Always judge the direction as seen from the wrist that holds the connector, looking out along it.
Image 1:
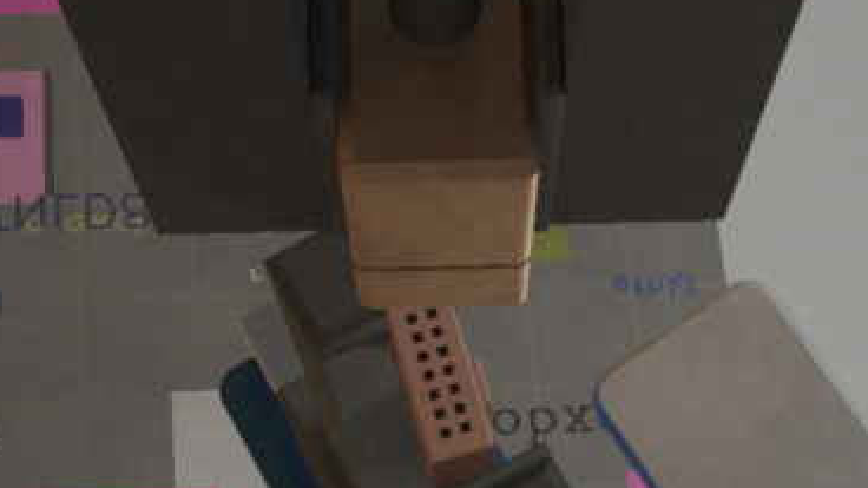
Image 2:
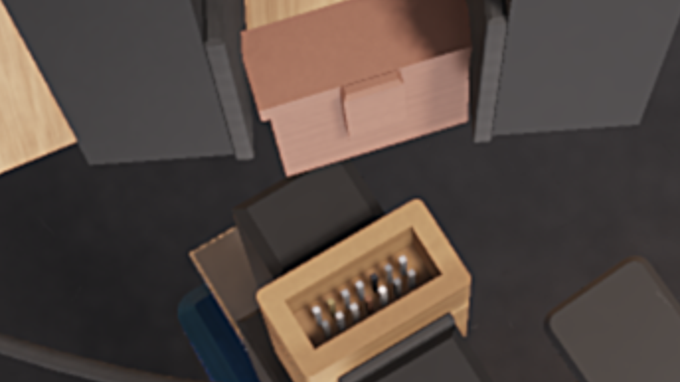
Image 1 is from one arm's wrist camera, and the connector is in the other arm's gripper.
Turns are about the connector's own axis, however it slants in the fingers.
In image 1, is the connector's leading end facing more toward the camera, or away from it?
toward
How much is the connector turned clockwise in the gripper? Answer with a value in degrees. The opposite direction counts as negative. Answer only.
-13
